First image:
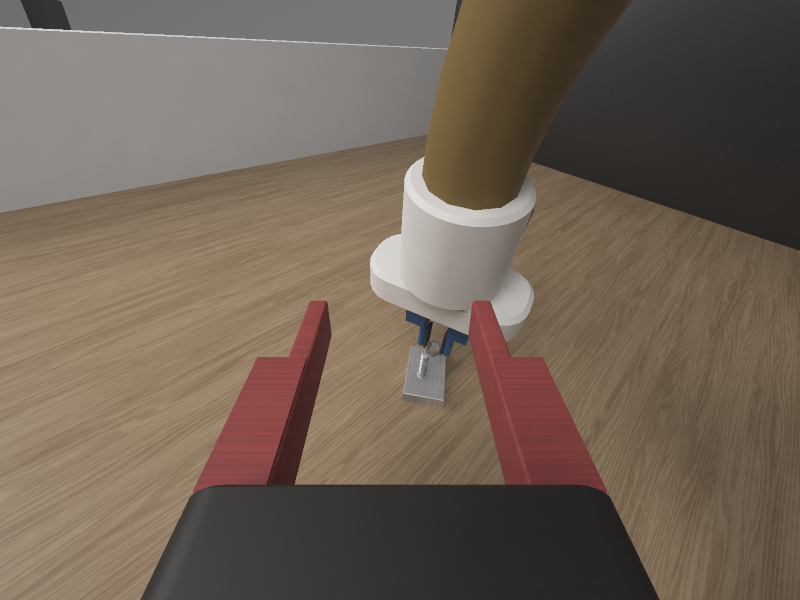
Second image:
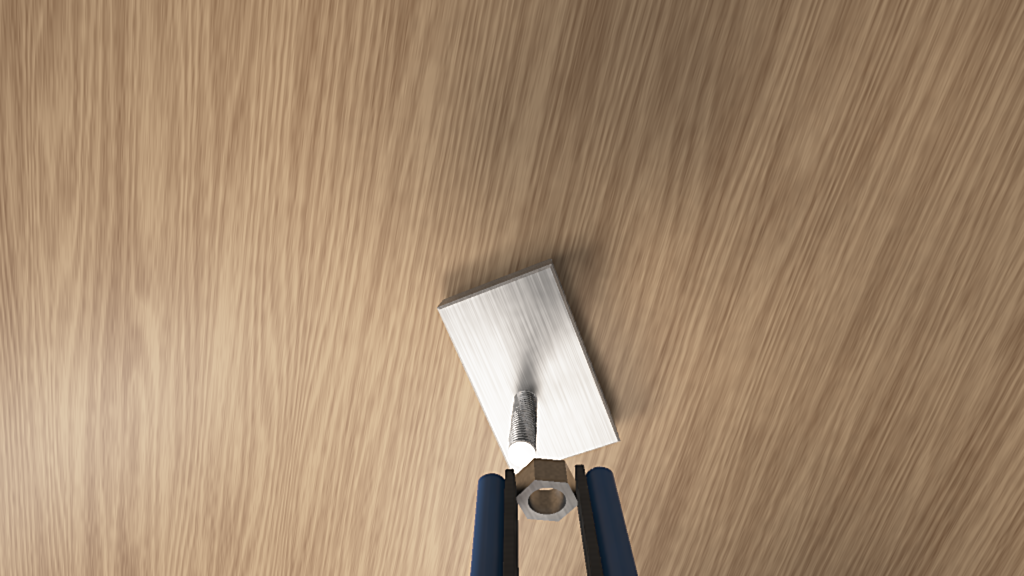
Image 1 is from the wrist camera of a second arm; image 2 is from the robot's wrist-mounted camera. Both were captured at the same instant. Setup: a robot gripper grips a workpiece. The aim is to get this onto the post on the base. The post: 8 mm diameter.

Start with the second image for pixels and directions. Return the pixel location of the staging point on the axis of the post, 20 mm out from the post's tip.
(518, 507)

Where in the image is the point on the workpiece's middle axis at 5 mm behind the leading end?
(546, 494)

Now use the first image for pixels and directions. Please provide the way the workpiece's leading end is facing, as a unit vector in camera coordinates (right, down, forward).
[-0.05, 0.63, 0.77]

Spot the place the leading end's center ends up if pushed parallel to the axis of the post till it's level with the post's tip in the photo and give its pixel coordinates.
(431, 357)

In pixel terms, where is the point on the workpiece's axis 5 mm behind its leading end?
(433, 347)

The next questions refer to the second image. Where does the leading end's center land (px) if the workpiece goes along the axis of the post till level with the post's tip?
(544, 456)

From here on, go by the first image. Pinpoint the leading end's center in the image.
(433, 350)

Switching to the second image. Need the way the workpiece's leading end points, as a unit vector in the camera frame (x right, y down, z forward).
[0.00, -0.44, 0.90]

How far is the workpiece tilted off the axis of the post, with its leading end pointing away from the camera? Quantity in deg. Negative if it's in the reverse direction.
-13

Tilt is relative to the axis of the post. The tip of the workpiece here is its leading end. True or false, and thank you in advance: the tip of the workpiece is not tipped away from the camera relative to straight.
True

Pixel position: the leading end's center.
(545, 477)

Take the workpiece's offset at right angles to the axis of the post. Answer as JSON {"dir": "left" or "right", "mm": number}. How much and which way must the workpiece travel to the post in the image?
{"dir": "left", "mm": 6.0}

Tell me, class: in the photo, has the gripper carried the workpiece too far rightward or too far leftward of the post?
It has carried it too far rightward.

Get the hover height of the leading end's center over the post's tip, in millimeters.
8.8 mm

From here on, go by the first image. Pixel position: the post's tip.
(425, 354)

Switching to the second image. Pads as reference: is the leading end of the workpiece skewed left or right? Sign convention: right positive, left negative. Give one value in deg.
0

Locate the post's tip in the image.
(521, 454)

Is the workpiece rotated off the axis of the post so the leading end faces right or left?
Left

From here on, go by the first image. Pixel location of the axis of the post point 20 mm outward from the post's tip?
(429, 338)

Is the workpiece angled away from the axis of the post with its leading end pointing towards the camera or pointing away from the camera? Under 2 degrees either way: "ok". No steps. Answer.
Away

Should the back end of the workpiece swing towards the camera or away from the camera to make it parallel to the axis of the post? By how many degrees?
Away, 13 degrees

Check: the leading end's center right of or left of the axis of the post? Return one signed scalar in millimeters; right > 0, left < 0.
5.7

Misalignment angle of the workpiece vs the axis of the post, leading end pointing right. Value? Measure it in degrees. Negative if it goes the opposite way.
1

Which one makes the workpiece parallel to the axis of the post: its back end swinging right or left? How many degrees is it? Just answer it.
Right, 1 degree
